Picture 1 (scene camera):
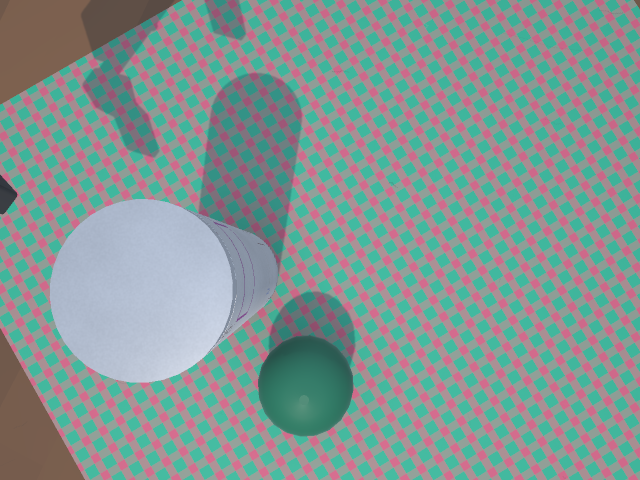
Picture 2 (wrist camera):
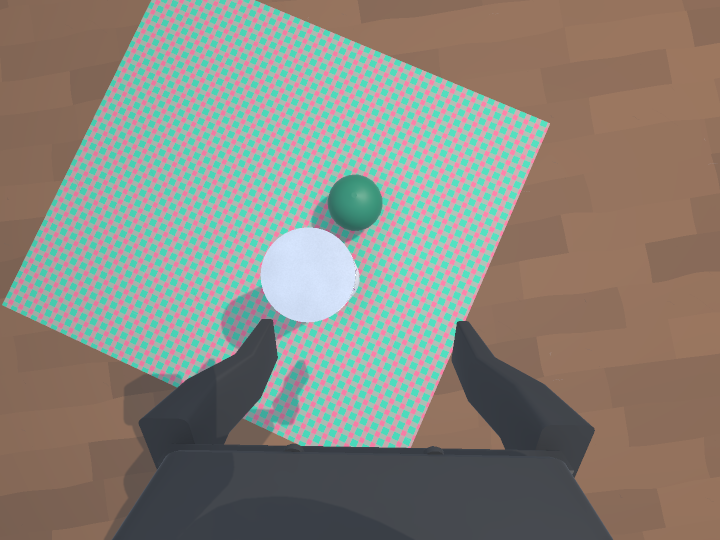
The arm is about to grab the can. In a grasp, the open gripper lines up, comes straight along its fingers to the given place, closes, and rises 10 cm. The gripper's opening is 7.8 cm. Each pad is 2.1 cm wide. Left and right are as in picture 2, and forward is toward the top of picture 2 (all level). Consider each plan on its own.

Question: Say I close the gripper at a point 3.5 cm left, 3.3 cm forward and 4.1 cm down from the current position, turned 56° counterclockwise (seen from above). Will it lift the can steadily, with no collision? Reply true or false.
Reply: true

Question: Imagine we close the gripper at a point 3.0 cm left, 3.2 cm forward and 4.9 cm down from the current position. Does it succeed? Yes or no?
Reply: Yes

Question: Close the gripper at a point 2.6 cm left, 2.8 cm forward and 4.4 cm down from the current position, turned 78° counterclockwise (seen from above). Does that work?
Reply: Yes

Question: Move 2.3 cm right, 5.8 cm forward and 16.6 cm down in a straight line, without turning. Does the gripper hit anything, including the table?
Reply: Yes.
